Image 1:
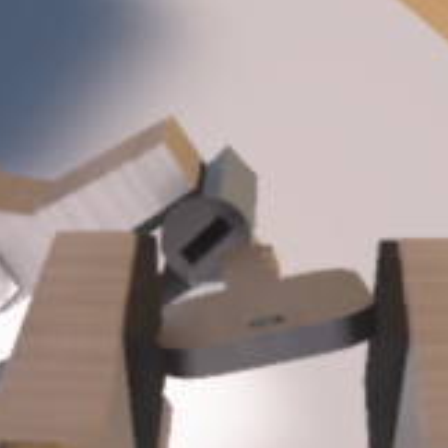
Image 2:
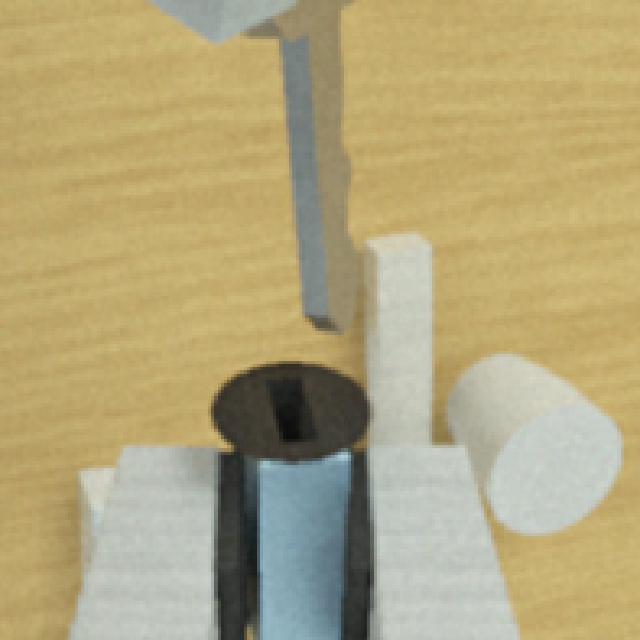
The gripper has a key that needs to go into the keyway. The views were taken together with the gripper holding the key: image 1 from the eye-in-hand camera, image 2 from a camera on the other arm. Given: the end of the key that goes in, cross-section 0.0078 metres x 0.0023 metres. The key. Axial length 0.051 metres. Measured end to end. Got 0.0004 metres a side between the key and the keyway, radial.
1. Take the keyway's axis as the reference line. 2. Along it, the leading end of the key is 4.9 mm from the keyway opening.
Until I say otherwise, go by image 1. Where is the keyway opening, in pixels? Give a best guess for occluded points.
(206, 240)
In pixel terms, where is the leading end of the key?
(248, 253)
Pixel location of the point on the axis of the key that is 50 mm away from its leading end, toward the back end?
(272, 347)
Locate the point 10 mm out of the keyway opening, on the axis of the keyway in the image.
(201, 263)
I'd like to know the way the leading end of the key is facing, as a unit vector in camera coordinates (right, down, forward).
[-0.07, -0.20, 0.98]
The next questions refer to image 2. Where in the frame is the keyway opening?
(291, 410)
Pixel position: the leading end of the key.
(335, 326)
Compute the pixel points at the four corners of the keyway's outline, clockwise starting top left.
(265, 381), (300, 377), (318, 440), (281, 444)
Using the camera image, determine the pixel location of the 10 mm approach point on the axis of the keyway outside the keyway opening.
(291, 313)
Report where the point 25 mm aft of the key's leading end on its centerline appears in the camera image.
(313, 44)
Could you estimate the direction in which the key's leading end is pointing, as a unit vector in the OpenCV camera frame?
[0.08, 0.83, 0.56]
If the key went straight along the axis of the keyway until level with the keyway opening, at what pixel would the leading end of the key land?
(333, 372)
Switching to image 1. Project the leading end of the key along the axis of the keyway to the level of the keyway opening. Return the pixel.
(249, 242)
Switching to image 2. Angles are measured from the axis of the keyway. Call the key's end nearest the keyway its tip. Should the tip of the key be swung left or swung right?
It should be swung left.
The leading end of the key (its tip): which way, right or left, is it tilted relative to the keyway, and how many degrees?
Right, 5°
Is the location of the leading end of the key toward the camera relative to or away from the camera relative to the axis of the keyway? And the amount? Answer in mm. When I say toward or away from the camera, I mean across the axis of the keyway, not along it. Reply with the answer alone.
Away, 5 mm
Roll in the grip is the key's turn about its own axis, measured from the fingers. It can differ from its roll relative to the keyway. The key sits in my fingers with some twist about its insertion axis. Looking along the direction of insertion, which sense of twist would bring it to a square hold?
Clockwise
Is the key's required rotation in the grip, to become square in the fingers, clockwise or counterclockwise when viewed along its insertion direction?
Clockwise
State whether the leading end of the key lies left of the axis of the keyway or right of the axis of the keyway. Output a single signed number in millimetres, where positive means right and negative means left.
4
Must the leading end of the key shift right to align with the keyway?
No
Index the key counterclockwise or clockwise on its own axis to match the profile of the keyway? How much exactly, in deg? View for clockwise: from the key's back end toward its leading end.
Counterclockwise, 32°
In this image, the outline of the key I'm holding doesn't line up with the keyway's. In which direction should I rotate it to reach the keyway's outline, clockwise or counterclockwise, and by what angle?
Counterclockwise, 32°.
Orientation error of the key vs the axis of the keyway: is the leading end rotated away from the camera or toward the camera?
Toward
